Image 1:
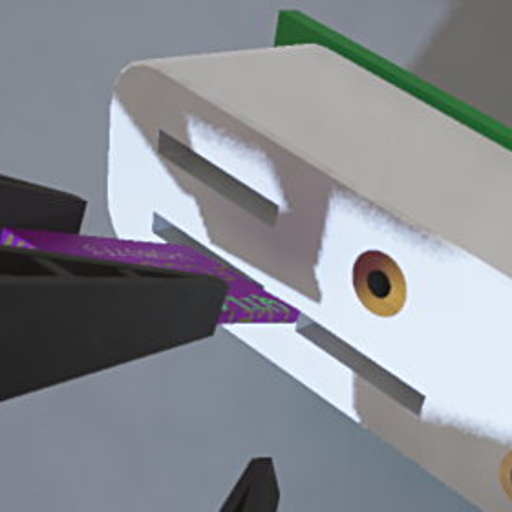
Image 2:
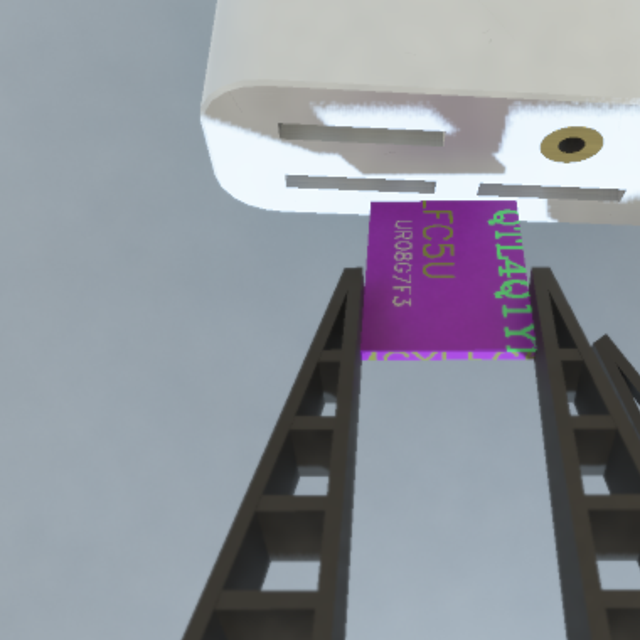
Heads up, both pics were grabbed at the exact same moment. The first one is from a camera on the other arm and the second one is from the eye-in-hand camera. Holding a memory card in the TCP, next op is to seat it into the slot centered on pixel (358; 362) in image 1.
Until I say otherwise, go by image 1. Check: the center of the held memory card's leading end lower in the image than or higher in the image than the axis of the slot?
Higher
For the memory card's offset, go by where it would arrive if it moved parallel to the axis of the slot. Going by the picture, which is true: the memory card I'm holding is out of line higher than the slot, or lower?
higher
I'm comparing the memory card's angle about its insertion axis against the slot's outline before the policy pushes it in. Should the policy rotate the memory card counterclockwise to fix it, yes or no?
No.
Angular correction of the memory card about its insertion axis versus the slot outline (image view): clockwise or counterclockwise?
clockwise
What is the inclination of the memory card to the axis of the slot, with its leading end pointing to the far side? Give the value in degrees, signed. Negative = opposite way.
13
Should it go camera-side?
Yes.
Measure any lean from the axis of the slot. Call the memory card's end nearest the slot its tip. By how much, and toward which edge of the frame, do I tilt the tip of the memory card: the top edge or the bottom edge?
14° toward the top edge
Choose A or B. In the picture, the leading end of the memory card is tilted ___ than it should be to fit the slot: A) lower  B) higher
A
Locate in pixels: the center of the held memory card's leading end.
(240, 283)
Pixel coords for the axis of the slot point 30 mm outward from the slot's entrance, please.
(213, 439)
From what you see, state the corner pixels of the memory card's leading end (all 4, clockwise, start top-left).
(187, 245), (301, 310), (297, 323), (183, 257)
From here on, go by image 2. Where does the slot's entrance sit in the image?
(551, 192)
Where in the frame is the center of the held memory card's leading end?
(443, 204)
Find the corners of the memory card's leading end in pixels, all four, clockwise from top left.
(370, 200), (516, 199), (515, 209), (371, 209)
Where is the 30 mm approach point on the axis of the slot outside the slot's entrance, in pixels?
(565, 352)
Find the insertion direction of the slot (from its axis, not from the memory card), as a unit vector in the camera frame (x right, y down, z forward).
[0.00, -0.89, 0.46]
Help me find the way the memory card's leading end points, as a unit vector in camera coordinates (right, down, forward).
[0.00, -0.69, 0.72]
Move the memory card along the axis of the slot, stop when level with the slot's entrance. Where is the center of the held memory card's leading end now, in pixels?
(442, 171)
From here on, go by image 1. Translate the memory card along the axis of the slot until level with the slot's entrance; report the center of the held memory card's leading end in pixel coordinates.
(270, 272)
